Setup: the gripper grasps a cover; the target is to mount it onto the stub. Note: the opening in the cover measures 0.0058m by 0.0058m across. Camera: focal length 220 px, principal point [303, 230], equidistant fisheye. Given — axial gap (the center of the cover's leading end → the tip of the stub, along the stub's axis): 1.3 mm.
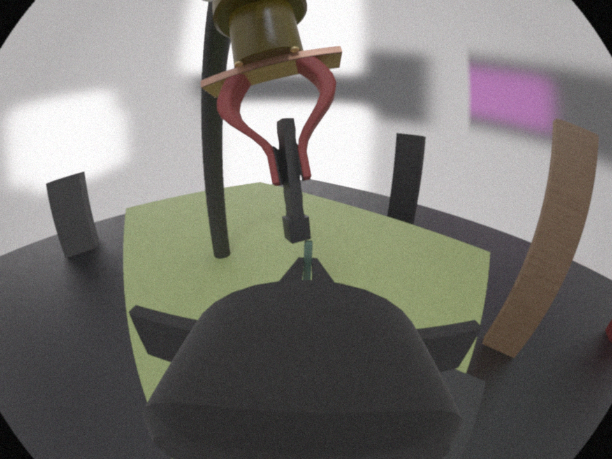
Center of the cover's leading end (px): [297, 238]
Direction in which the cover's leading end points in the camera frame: [0.10, 0.94, 0.33]
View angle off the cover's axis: 69 degrees
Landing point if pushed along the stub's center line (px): [297, 240]
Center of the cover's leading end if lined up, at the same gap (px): [308, 239]
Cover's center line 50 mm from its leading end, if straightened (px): [300, 158]
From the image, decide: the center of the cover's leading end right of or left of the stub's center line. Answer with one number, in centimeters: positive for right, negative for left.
-0.71
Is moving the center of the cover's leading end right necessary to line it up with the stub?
Yes
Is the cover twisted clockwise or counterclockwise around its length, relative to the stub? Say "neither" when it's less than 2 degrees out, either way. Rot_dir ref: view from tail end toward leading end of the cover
Counterclockwise
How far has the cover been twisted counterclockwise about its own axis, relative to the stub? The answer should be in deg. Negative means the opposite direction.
26
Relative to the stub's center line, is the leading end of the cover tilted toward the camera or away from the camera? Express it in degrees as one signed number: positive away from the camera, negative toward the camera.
0
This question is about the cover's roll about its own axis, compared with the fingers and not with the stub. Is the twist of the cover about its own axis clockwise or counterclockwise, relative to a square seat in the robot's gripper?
Counterclockwise
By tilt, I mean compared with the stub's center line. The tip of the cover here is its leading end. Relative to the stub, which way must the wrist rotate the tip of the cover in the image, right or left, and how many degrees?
Left, 8 degrees
